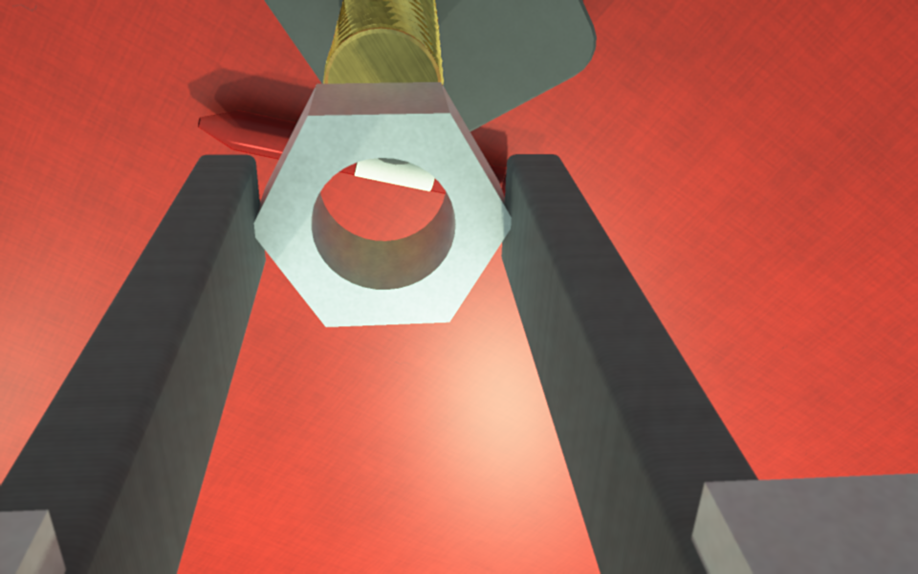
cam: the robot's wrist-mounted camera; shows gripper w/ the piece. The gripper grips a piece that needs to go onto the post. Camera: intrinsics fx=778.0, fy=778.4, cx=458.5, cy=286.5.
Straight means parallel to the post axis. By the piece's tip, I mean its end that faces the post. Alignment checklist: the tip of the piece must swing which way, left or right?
right
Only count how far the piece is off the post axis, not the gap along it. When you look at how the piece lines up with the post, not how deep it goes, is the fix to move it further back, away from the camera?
No
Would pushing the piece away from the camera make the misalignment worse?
Yes
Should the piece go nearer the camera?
Yes
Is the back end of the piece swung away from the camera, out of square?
No
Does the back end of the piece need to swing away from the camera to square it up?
Yes
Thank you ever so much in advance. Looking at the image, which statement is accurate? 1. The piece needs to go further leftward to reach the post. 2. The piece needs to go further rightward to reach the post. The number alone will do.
1
